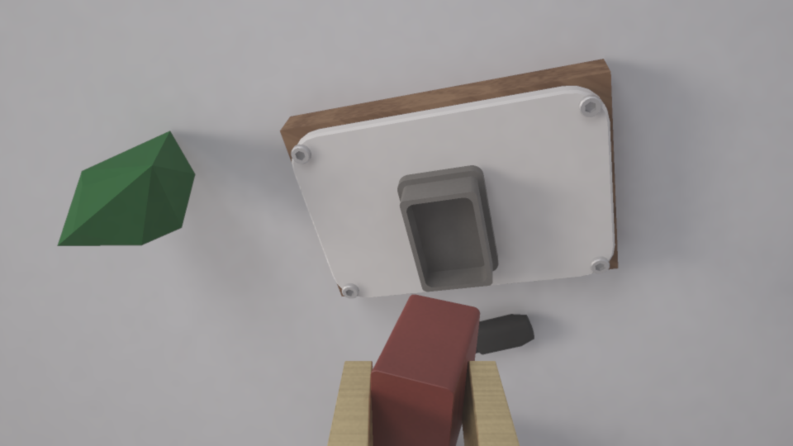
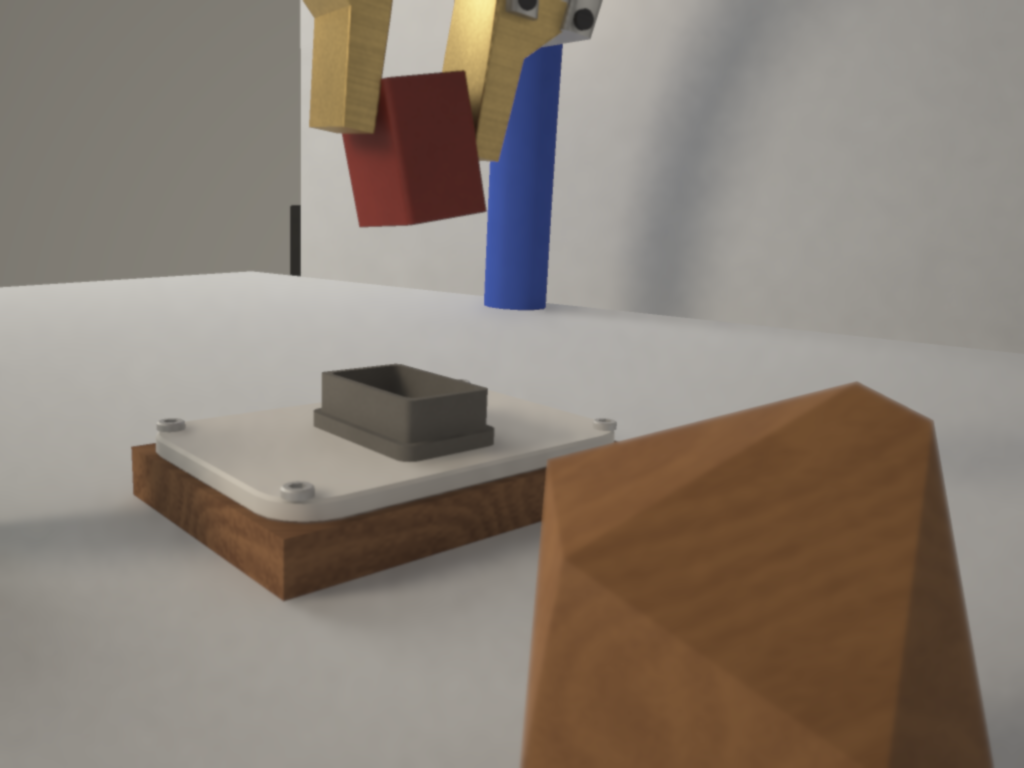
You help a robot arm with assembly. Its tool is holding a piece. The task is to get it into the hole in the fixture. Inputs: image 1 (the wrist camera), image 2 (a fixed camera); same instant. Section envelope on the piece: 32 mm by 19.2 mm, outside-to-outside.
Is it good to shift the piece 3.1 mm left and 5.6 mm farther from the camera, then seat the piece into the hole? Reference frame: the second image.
No. Tilt the piece's tail end 11° right, pivoting on its leading end. Roll it 14° counterclockwise, as seen from its tail end. Then make that move, and slide it straight in.
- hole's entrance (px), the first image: (447, 245)
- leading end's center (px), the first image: (441, 346)
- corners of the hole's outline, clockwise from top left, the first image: (404, 205), (471, 196), (487, 282), (426, 288)
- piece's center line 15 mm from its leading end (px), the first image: (426, 384)
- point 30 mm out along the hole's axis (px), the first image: (441, 307)
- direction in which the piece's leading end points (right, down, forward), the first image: [0.31, -0.48, 0.82]
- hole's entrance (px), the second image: (403, 380)
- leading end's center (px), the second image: (420, 220)
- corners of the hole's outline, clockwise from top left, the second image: (328, 372), (396, 364), (481, 388), (410, 398)
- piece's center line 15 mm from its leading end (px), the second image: (408, 152)
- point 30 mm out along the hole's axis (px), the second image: (405, 256)
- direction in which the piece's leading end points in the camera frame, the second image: [0.15, 0.96, 0.24]
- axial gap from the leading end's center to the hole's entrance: 38.8 mm
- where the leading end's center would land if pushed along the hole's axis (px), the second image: (416, 385)
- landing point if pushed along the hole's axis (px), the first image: (448, 260)
